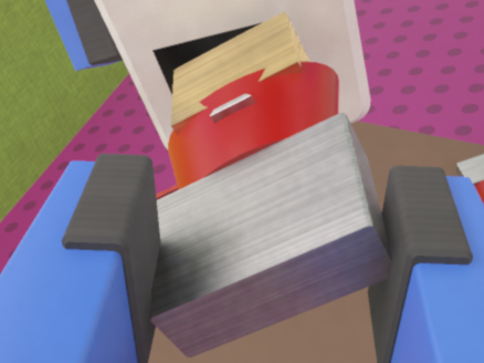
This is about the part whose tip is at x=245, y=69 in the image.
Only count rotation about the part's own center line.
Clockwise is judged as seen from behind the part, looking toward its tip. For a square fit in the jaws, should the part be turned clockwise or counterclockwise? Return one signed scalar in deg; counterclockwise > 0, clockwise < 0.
-28.6
